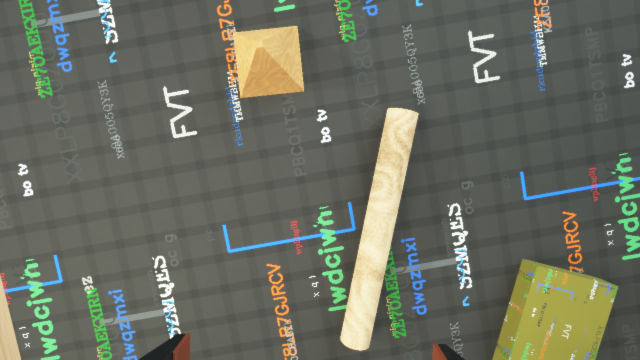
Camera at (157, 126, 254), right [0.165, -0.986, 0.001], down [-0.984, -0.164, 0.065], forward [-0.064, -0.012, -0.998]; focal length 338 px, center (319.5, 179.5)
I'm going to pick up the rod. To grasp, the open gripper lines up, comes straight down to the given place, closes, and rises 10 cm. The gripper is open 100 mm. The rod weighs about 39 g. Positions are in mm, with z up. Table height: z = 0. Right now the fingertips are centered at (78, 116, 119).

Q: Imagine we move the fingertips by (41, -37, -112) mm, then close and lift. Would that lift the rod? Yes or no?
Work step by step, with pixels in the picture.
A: Open fingertips: (306, 216) and (441, 222)
Their height above the table: 7 mm
Way in: clear.
The fingers overlap it by 15 mm from their tips.
Width at the pads: 22 mm
Once gripped, the pads press on it about 5° from head-on.
Weight: about 39 g
Center of mass: (378, 229), 7 mm horizontally from the middle of where it's gripped
The pads can hold that.
Answer: Yes
